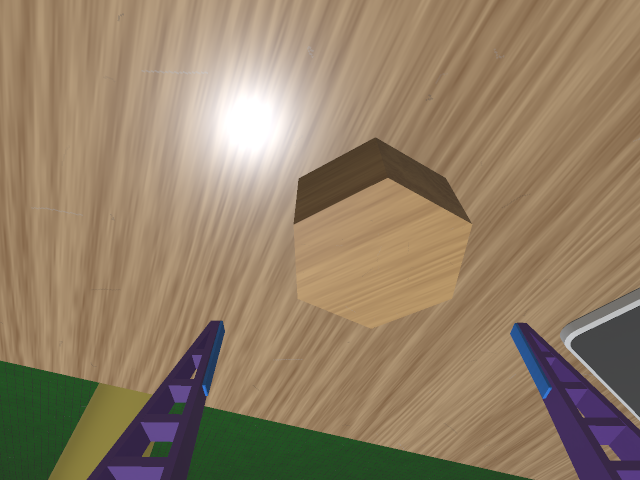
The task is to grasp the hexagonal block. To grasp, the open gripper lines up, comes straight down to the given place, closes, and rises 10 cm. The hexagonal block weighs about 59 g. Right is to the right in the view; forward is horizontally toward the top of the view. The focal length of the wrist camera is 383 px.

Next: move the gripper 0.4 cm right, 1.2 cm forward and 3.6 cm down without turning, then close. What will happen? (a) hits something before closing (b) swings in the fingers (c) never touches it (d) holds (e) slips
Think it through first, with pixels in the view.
Open fingertips: (250, 233) and (494, 235)
Their height above the table: 1.6 cm
Way in: clear.
The fingers overlap it by 1.7 cm from their tips.
Width at the pads: 5.7 cm
Once gripped, the pads press on it head-on.
Weight: about 59 g
Center of mass: (373, 237), 0.1 cm horizontally from the middle of where it's gripped
The pads can hold that.
Answer: d
